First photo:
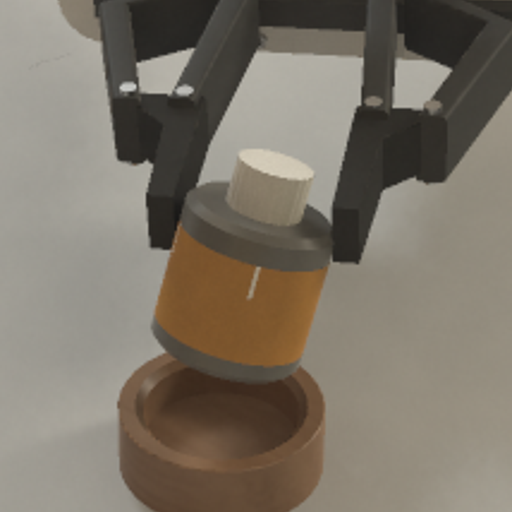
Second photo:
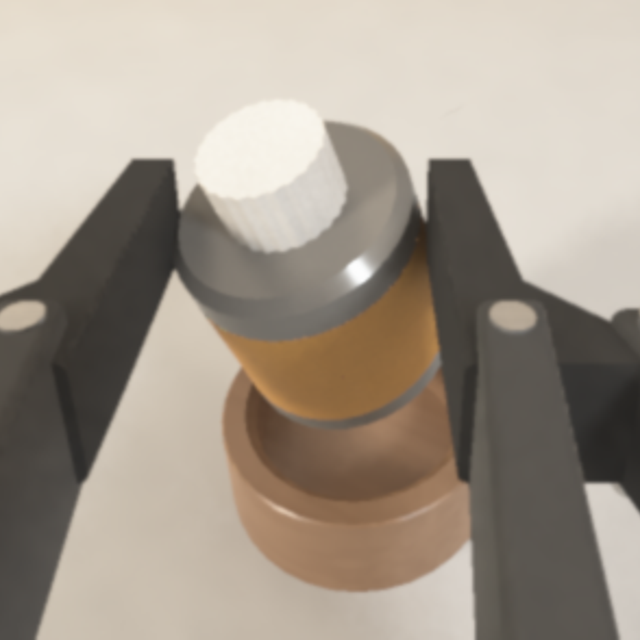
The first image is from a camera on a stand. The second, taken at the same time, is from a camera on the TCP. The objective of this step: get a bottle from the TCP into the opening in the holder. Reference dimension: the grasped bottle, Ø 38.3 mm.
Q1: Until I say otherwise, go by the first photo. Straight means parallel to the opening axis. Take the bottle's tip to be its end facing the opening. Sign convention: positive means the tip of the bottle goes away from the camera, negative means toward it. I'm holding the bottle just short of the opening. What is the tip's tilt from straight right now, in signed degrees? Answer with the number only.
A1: -13.7
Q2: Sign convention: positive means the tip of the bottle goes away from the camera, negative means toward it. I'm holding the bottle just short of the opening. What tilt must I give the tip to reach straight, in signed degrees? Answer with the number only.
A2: 13.7
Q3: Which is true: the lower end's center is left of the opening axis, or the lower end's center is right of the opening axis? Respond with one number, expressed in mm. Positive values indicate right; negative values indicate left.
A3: 0.3
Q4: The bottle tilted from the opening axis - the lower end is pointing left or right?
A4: Left
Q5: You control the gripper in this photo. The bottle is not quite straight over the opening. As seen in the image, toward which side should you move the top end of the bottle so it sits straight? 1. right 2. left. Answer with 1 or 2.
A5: 2
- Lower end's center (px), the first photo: (223, 350)
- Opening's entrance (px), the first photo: (221, 404)
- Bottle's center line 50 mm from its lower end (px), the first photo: (275, 166)
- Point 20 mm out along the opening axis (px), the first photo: (221, 340)
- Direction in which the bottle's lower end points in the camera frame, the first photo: [-0.25, 0.92, 0.31]
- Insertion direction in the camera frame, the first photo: [0.01, 0.85, 0.52]
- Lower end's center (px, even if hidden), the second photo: (351, 331)
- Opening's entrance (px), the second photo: (357, 399)
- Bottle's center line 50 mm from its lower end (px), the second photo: (260, 148)
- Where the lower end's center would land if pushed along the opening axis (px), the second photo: (355, 397)
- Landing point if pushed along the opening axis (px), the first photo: (222, 405)
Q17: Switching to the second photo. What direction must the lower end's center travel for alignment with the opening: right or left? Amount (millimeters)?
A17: Right, 0.4 mm
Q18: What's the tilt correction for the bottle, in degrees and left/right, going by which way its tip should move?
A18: 12.8° left
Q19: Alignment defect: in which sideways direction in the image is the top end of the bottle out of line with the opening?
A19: Left
